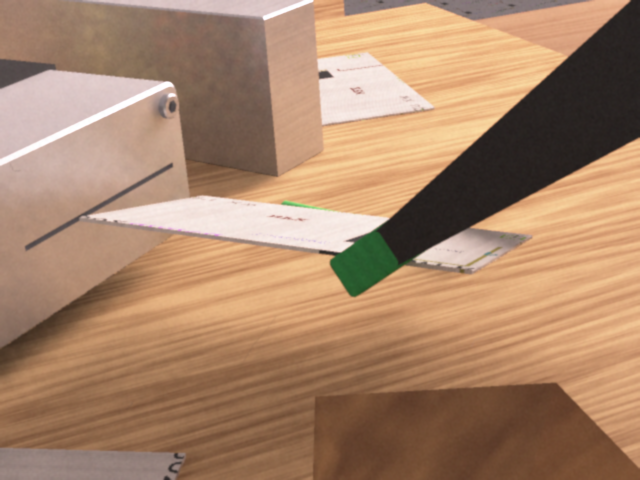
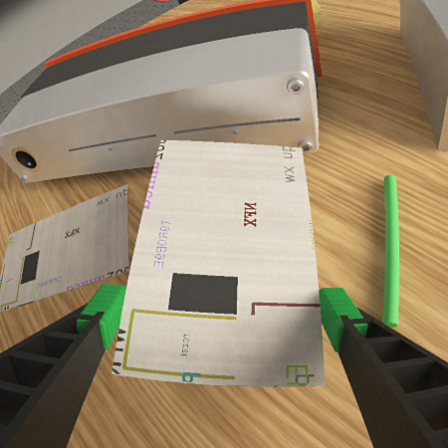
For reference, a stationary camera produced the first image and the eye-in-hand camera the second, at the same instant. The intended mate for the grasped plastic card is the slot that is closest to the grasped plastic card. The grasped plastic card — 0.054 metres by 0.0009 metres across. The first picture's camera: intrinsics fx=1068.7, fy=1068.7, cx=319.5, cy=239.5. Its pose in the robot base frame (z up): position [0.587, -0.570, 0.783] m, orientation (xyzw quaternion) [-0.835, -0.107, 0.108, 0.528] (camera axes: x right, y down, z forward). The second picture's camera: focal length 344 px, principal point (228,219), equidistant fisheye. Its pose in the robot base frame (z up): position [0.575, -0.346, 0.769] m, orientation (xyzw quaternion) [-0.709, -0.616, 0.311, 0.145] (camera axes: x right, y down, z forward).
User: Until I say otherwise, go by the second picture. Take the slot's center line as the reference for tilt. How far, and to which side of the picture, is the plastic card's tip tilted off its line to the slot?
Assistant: 6° to the left

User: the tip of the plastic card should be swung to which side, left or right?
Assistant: right

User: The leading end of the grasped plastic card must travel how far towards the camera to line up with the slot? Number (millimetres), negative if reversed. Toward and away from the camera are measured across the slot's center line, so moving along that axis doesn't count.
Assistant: -0.7

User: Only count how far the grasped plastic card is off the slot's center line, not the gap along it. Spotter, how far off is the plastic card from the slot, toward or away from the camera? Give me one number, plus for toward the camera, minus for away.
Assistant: +0.7 mm

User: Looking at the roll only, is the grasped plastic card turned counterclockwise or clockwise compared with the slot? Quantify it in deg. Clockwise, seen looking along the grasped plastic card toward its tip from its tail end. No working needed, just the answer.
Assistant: 17 degrees clockwise

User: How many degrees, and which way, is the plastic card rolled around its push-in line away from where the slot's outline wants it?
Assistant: 17° clockwise.

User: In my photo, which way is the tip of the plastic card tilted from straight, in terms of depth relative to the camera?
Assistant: Away from the camera

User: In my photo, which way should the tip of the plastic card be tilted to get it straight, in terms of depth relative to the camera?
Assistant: Toward the camera
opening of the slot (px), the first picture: (105,203)
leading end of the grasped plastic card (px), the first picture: (146,207)
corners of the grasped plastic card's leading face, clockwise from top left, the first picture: (82,216), (199,196), (199,199), (82,220)
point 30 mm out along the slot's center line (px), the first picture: (207,221)
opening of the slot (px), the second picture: (232,125)
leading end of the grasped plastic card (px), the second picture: (231,143)
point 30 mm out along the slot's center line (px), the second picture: (219,179)
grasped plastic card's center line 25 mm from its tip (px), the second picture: (228,193)
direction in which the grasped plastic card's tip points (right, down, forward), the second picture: [0.04, -0.81, 0.59]
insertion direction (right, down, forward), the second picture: [0.16, -0.81, 0.57]
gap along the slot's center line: 11.5 mm
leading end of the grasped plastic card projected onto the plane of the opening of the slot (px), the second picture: (235,124)
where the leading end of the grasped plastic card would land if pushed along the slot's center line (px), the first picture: (108,200)
